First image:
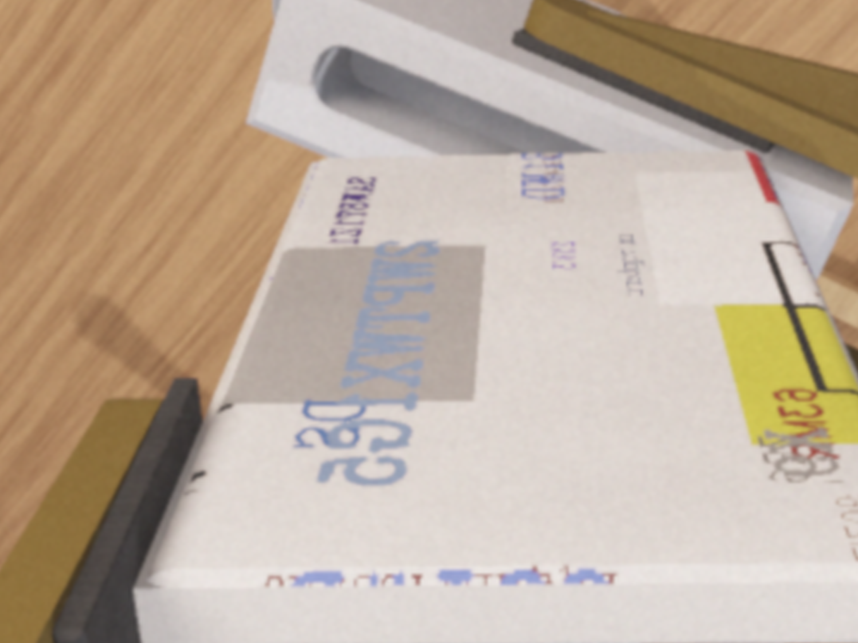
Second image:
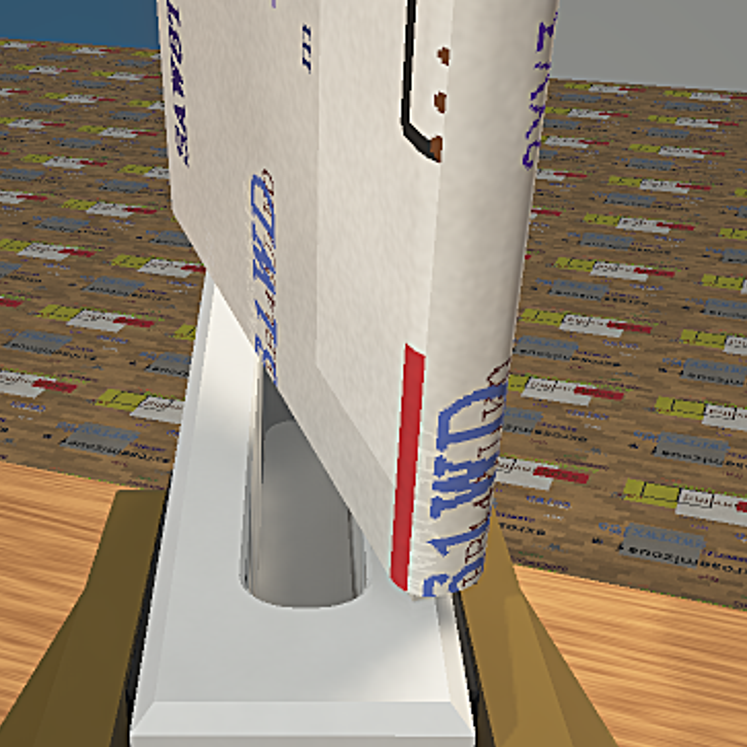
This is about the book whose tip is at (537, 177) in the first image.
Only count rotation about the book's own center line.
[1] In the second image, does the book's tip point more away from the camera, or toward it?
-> Away
